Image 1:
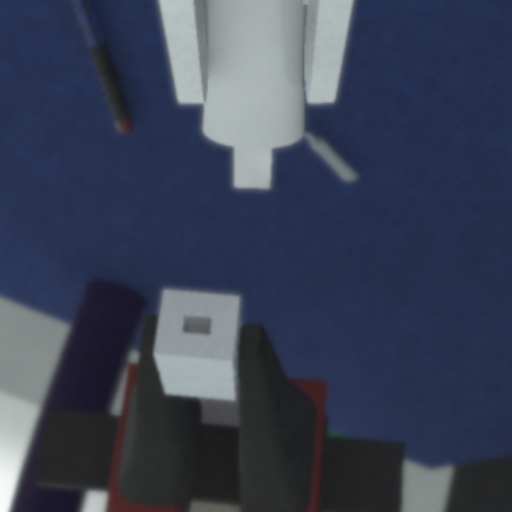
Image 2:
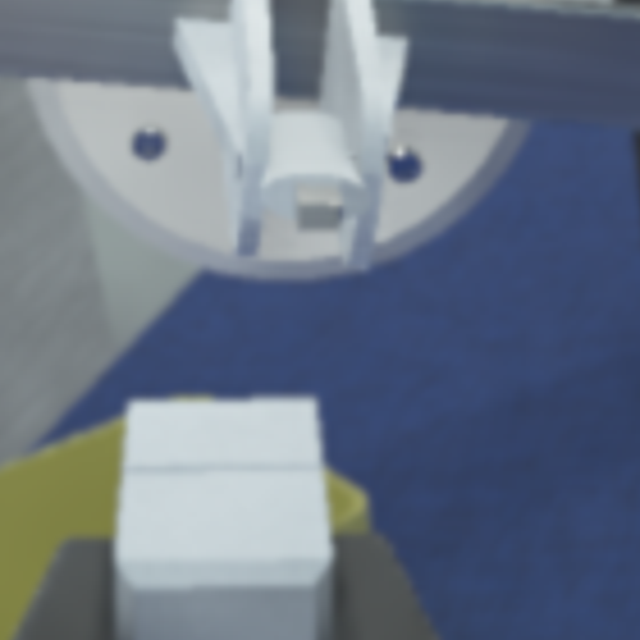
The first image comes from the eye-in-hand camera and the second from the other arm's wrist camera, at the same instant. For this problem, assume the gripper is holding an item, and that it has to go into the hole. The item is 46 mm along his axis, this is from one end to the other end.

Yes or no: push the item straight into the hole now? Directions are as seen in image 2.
No. Swing the item's rear end 6.6° to the near side, pivoting on its tip. Roll it 3.7° clockwise, as seen from its rear end. Move the item 9.2 mm left. Then guide it straight in.
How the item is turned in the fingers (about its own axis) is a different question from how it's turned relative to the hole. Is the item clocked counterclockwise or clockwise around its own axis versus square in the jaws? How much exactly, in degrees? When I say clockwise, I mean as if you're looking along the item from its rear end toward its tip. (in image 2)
clockwise, 2.0°
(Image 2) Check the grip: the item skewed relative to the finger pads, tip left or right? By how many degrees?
left, 1.0°
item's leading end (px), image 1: [252, 179]
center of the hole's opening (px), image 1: [197, 324]
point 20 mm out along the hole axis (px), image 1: [190, 276]
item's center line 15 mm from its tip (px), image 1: [254, 94]
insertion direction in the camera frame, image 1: [0.00, 0.41, 0.91]
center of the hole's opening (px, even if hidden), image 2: [222, 478]
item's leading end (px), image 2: [319, 217]
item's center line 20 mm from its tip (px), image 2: [311, 176]
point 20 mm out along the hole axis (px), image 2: [221, 365]
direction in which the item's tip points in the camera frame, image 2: [0.01, 0.05, -1.00]
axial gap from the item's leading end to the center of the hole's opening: 53.0 mm
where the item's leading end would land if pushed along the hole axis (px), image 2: [356, 464]
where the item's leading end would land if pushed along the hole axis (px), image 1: [253, 334]
